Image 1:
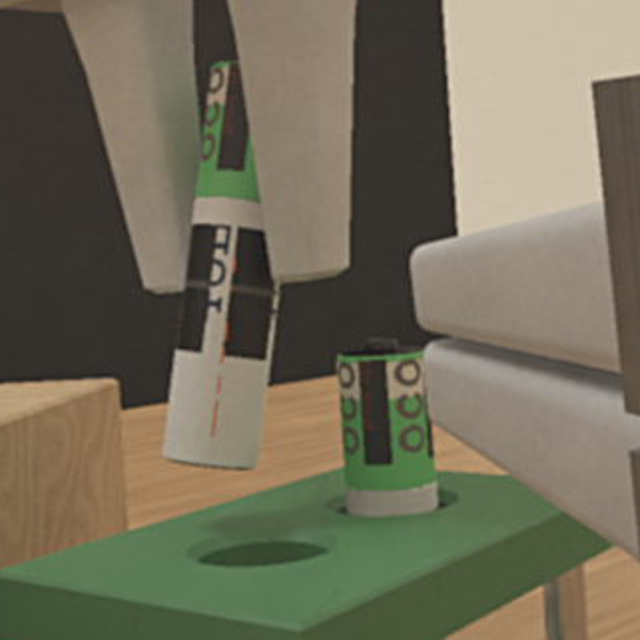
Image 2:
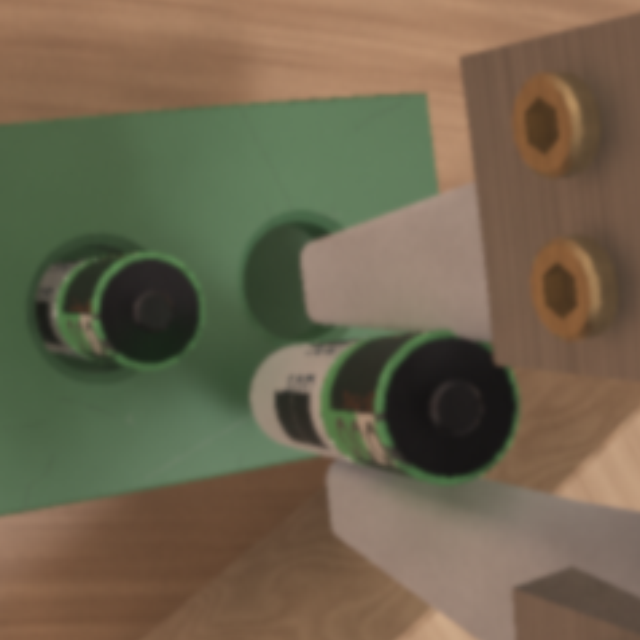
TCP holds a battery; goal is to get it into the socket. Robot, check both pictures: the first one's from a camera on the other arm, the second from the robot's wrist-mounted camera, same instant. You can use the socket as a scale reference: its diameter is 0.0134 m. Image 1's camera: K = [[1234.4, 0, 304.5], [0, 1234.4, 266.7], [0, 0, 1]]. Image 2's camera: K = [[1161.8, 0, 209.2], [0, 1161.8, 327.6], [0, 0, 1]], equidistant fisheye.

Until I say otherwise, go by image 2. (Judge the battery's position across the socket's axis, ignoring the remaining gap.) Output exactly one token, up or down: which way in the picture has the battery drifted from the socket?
down
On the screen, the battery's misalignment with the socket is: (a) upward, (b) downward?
(b) downward
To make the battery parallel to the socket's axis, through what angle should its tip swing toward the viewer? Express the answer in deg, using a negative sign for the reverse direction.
+11.5
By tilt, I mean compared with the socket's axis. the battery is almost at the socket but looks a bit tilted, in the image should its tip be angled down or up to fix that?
its tip should be angled up.
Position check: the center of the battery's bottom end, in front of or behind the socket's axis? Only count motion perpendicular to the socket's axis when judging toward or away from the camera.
In front
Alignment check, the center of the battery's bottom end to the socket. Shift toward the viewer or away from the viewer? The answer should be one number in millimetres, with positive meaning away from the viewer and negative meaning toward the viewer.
+2.5
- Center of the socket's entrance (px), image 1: (262, 546)
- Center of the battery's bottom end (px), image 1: (209, 463)
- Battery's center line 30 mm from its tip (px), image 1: (243, 194)
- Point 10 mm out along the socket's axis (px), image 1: (255, 448)
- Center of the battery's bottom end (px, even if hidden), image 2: (299, 396)
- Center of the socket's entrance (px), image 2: (303, 281)
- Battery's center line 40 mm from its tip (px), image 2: (431, 406)
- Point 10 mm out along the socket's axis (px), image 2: (344, 280)
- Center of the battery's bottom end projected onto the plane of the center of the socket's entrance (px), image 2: (273, 391)
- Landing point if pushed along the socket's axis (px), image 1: (213, 525)
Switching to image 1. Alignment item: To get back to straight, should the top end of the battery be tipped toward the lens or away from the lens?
The top end should be tipped 4.2° toward the lens.
